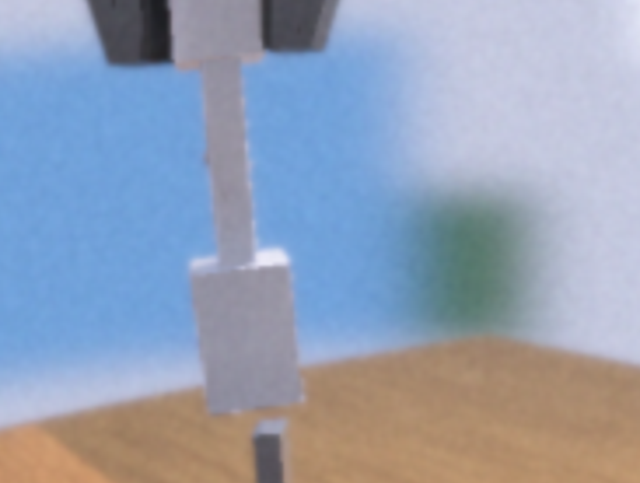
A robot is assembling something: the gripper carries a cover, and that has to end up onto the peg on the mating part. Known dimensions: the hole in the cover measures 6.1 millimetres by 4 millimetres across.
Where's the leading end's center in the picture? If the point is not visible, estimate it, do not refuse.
[253, 394]
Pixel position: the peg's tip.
[270, 426]
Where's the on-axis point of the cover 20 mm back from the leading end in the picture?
[234, 236]
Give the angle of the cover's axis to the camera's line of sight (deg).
73
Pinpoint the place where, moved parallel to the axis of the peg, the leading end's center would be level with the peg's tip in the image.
[255, 420]
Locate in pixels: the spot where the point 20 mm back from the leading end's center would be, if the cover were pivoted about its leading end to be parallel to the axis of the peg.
[242, 235]
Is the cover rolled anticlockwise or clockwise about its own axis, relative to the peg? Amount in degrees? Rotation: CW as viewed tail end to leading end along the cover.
15 degrees anticlockwise
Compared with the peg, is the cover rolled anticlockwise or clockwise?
anticlockwise
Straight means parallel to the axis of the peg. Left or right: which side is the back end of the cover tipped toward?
Left
